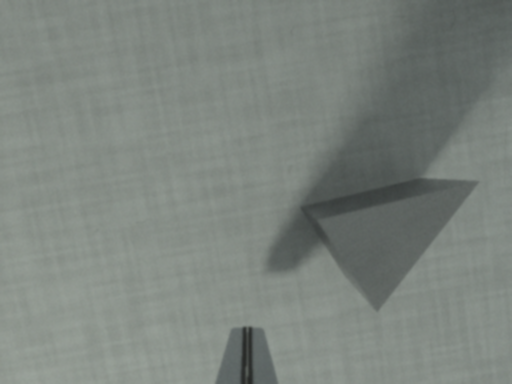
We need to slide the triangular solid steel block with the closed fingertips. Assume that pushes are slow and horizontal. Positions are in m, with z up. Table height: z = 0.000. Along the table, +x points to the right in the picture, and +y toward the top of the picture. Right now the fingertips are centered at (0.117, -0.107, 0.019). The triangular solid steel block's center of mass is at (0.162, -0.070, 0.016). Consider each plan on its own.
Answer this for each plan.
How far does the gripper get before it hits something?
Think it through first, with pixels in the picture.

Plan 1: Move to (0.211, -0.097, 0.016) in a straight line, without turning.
Path of the gripper's tip: (247, 334) to (498, 300)
Height above the table: 0.019 m to 0.016 m
Nothing is in the way.
Answer: All the way

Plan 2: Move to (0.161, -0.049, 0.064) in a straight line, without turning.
Path of the gripper's tip: (247, 334) to (465, 171)
Height above the table: 0.019 m to 0.064 m
Nothing is in the way.
Answer: All the way
